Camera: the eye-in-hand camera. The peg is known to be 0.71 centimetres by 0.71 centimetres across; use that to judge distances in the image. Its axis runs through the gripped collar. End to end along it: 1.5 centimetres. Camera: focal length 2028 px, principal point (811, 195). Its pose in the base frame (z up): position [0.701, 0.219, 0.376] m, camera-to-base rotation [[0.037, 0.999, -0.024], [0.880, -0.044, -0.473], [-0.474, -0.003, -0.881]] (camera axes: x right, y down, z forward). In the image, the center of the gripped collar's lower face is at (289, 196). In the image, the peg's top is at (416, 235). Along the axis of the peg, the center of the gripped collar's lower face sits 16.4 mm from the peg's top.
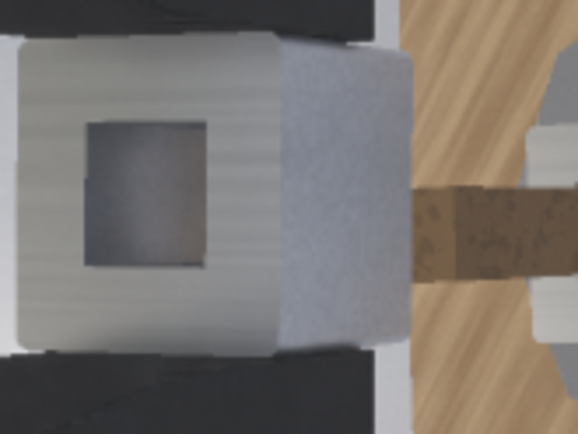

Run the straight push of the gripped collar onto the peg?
No. Swing the gripped collar's tail end 8 degrees to the far side, pivoting on its leading end. Roll it 3 degrees counterclockwise, as seen from its tail end. Move the gripped collar 3 mm toward the bottom of the picture and 3 mm to the far side. Then guide it straight on.
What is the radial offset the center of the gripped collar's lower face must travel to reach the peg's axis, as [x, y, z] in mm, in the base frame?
[2.8, -2.7, 0.0]
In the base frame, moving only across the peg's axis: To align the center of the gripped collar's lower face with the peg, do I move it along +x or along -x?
+x
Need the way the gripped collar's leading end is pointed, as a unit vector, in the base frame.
[0.00, -0.14, -0.99]
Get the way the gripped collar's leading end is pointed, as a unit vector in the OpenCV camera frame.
[0.34, 0.01, 0.94]
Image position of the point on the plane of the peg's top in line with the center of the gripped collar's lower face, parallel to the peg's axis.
(444, 197)
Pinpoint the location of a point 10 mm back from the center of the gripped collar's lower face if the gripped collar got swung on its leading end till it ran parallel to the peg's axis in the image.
(178, 196)
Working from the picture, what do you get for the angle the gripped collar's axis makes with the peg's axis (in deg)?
8
